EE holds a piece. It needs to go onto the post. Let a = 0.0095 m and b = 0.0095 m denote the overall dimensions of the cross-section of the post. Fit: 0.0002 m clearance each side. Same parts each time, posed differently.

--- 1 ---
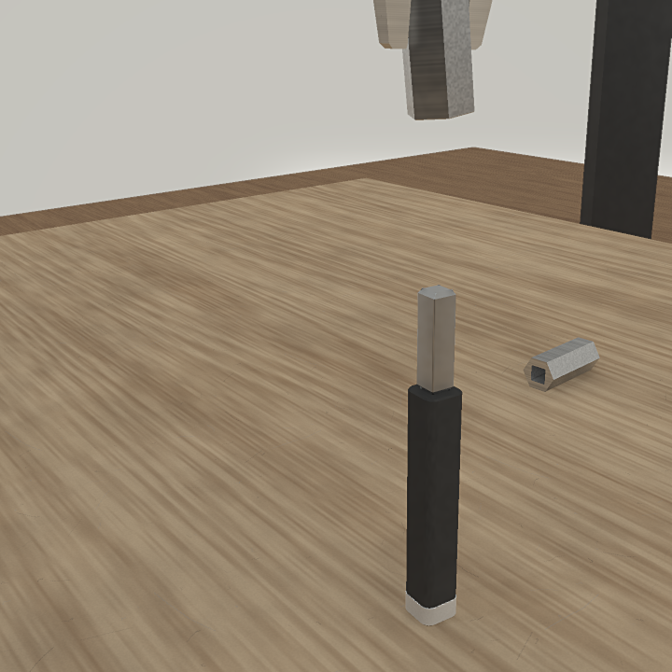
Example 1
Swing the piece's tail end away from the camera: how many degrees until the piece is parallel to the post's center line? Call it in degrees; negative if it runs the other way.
4
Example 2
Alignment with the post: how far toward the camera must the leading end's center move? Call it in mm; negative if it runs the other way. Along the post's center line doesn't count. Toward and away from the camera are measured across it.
-0.1
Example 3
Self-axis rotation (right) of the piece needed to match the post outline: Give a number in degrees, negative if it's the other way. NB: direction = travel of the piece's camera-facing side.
-35
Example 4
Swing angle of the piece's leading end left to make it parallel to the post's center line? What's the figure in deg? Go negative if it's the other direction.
5
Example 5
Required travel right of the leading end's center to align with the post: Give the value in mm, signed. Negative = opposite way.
0.0
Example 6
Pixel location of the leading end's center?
(440, 113)
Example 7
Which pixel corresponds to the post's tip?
(437, 288)

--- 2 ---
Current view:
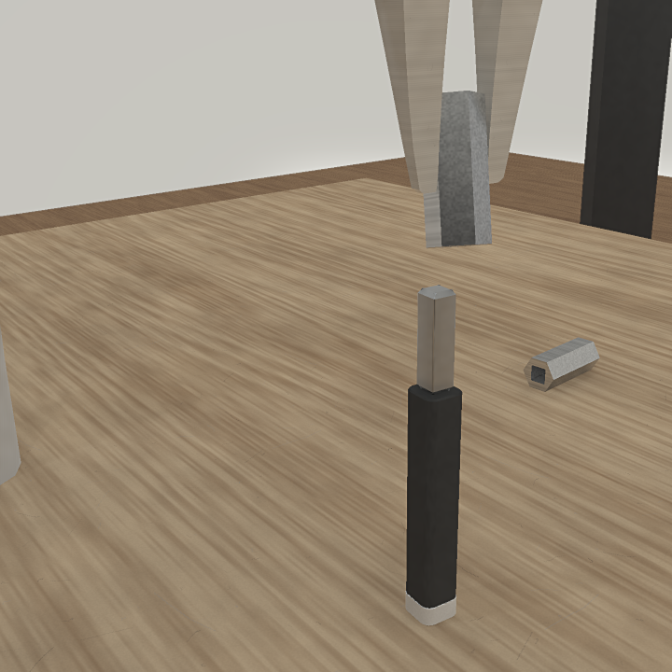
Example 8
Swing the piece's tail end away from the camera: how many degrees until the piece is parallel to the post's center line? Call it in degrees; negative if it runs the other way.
-15
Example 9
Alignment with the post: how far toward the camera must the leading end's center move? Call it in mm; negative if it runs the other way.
5.1
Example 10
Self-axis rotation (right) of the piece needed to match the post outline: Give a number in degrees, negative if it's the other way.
9
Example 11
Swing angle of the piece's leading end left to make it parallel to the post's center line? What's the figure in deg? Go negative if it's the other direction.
4
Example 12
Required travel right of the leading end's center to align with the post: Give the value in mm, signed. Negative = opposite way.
-6.9
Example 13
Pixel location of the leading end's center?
(458, 246)
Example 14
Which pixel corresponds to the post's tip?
(437, 288)

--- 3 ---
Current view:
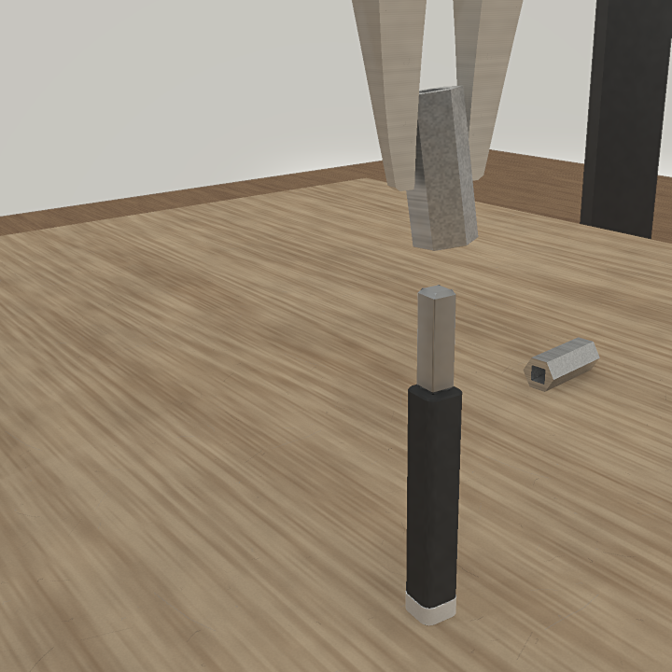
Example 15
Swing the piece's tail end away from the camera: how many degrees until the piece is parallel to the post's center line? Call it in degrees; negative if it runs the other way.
-1
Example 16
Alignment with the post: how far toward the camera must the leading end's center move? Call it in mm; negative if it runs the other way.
2.5
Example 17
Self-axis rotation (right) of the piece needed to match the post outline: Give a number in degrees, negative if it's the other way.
0
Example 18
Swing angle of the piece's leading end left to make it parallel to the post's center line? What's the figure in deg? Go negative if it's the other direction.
7
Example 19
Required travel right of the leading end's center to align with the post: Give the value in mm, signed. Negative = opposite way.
-2.5
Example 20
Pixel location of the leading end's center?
(445, 242)
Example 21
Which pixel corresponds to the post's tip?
(437, 288)

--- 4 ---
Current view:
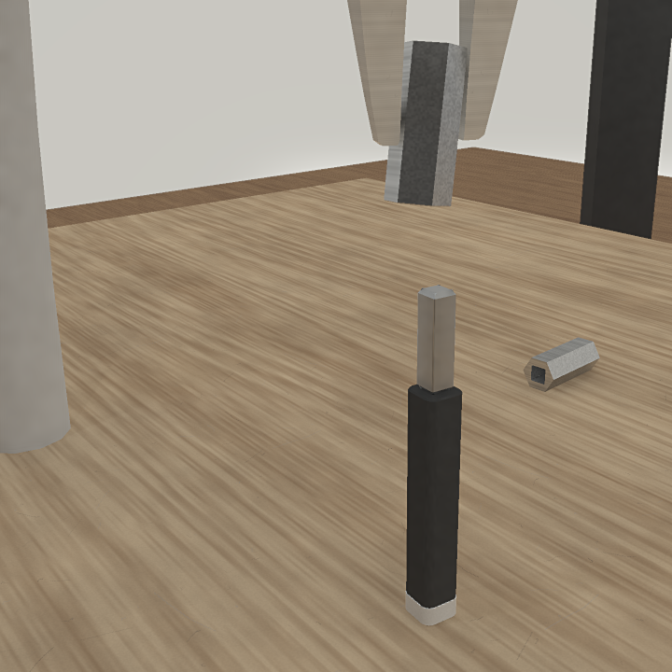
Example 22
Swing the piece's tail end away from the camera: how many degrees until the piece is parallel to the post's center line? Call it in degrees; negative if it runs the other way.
-9
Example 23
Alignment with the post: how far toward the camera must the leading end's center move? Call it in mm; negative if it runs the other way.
-1.3
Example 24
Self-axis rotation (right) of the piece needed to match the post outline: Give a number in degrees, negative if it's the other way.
12
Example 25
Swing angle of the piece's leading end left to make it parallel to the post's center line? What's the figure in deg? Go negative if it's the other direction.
-5
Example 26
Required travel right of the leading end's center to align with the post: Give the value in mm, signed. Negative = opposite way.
7.0
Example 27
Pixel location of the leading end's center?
(417, 203)
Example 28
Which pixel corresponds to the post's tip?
(437, 288)

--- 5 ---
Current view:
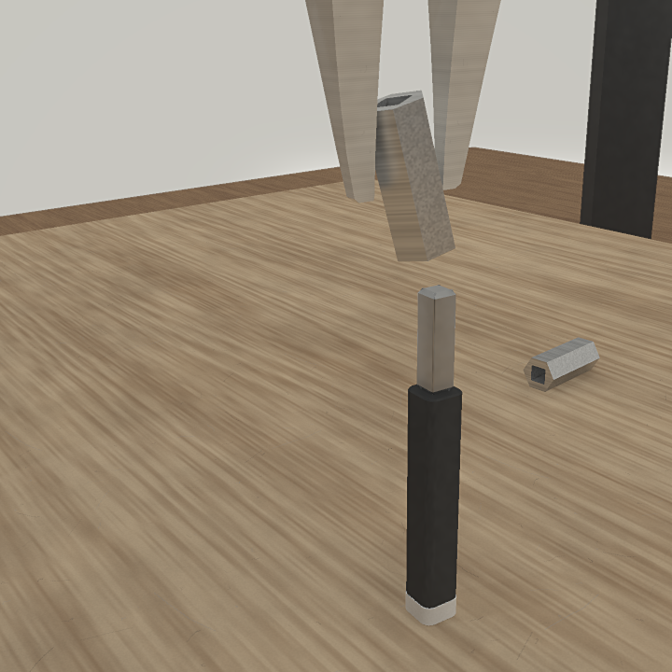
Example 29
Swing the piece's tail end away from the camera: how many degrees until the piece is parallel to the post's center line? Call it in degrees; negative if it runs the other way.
7
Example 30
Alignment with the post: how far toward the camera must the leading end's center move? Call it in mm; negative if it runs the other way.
-3.8
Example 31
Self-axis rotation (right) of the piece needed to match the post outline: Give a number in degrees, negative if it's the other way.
-25
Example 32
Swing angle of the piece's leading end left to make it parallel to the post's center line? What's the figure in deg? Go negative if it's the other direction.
13
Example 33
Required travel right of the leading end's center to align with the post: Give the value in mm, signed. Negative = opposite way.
3.9
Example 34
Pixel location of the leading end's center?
(425, 249)
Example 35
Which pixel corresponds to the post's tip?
(437, 288)

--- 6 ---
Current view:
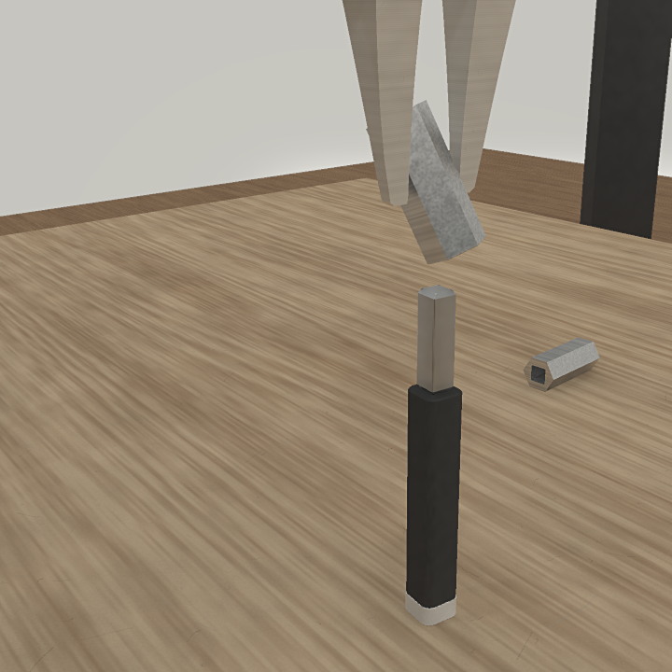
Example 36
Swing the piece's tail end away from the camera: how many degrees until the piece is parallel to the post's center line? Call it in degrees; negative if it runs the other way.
-5
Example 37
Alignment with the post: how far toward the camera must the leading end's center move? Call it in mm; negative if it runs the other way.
5.4
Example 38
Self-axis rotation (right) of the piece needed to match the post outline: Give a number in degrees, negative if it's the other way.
-5
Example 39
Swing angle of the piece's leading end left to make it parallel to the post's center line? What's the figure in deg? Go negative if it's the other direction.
25
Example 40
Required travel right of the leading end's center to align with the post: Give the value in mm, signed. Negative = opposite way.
-6.4
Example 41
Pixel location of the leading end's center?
(457, 250)
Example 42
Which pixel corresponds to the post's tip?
(437, 288)
